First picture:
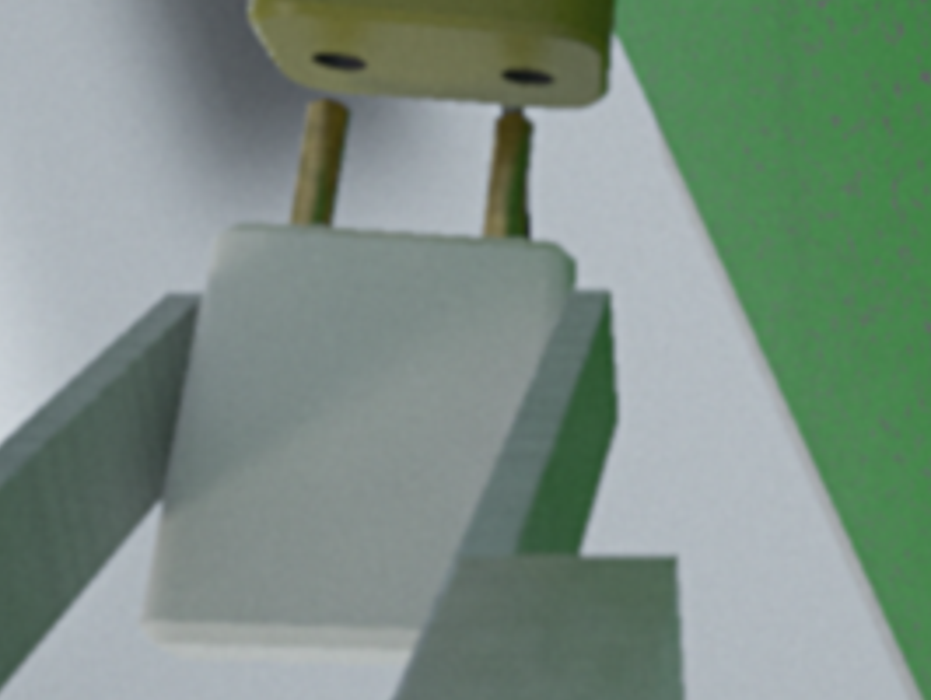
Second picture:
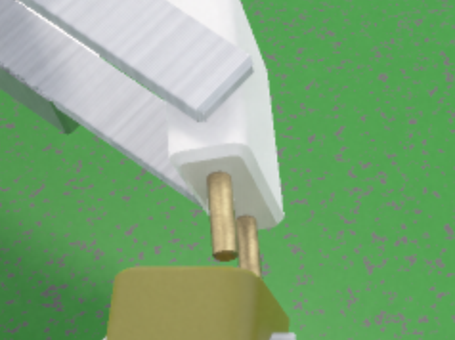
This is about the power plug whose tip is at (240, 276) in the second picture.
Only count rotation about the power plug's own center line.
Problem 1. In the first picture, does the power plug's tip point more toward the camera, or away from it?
Away
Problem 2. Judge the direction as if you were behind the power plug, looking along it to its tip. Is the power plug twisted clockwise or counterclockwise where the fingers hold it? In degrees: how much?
Clockwise, 9.8°
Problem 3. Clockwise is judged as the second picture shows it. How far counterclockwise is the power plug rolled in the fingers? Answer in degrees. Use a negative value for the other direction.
9.8
